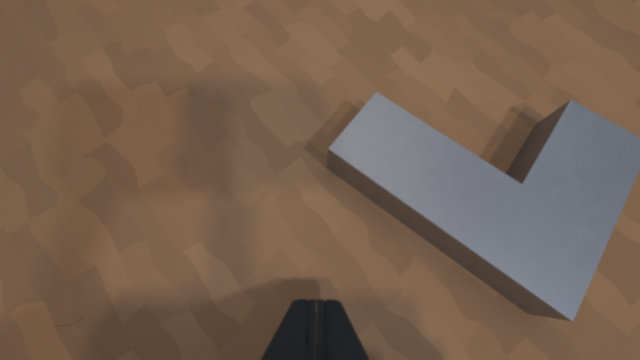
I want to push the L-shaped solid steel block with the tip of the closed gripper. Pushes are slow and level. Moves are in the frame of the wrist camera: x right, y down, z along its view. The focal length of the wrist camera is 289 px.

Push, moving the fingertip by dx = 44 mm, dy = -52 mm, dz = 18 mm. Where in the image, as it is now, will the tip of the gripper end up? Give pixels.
(435, 143)

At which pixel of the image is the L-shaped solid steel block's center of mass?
(487, 190)

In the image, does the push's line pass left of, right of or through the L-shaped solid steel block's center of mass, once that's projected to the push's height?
Left of it

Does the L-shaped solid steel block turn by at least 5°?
Yes.
